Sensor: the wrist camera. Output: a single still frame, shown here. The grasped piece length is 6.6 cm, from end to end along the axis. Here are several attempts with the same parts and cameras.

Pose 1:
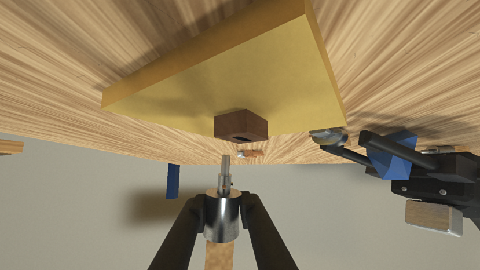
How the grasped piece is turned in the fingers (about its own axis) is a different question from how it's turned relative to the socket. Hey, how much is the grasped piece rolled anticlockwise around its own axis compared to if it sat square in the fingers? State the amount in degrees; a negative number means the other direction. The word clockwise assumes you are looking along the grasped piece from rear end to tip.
1

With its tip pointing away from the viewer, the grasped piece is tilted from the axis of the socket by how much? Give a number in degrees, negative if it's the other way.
-8

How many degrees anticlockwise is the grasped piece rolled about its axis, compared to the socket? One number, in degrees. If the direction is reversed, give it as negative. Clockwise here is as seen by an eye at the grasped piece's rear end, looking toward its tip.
-38

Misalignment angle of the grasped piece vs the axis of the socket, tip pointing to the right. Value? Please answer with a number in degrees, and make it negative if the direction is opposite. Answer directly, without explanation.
3

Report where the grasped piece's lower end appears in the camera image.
(226, 154)

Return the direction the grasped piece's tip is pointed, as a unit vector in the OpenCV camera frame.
[0.06, -1.00, 0.05]

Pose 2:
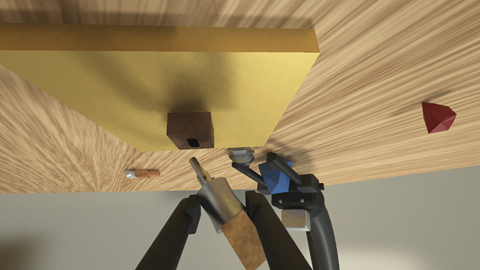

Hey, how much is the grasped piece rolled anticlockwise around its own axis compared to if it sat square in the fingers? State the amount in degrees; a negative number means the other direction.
4

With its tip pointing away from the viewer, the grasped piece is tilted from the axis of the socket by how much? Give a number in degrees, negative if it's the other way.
19

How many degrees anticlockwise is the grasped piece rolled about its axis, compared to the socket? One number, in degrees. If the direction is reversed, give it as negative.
0

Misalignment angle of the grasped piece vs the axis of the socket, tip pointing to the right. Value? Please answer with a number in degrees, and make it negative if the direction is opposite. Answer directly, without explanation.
-29

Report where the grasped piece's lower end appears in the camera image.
(194, 163)

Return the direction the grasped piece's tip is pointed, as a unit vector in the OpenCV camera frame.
[-0.60, -0.70, 0.39]

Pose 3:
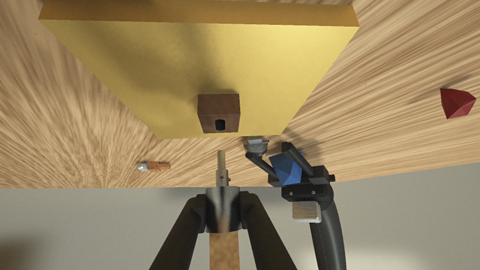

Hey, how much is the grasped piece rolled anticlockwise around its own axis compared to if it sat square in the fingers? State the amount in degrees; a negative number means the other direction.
0

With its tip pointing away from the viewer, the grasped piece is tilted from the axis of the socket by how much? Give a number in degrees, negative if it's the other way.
0

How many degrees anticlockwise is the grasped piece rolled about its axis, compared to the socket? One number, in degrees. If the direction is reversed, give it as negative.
0

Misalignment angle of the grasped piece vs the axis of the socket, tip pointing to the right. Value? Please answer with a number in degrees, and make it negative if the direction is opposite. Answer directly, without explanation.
0

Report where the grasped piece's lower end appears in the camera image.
(221, 153)

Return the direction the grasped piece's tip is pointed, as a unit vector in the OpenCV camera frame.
[-0.07, -0.95, 0.31]
